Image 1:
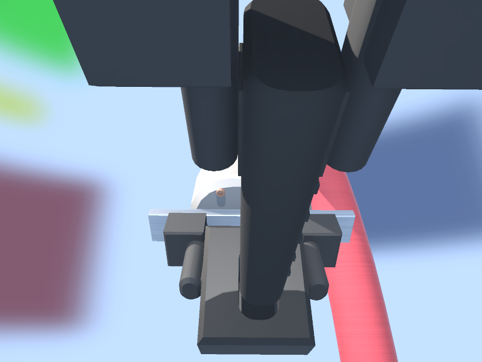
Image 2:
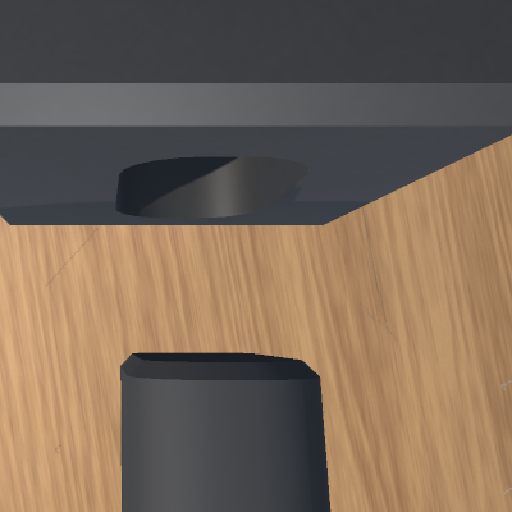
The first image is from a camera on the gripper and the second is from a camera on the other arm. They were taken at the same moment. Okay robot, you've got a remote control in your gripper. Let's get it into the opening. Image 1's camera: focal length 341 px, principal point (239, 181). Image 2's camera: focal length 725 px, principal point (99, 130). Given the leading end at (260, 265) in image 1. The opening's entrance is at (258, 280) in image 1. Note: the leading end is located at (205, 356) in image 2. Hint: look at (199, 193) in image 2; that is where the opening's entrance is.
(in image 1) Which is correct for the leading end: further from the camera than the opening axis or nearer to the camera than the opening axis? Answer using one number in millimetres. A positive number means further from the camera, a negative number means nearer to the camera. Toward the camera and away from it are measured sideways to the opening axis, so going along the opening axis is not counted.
0.0

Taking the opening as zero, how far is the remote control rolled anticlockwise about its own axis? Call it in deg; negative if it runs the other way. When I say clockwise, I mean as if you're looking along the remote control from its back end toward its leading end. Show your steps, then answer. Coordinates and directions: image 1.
Across its leading end, its midline runs from (243, 265) to (277, 265)
Matched to the opening, that would run from (243, 265) to (277, 265)
So it's rolled about 0°
=> 0

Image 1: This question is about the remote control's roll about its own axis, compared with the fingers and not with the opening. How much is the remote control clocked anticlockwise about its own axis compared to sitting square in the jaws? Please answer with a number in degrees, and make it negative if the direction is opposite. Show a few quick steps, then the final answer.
Across its leading end, its midline runs from (243, 265) to (277, 265)
Square in the fingers, that would run from (243, 265) to (277, 265)
So it's rolled about 0°
=> 0
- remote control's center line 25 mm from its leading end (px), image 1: (264, 234)
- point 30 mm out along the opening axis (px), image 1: (262, 249)
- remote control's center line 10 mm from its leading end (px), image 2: (209, 470)
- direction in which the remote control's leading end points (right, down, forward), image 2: [0.00, -0.96, 0.27]
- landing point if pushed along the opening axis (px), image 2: (199, 193)
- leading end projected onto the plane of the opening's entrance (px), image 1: (258, 280)
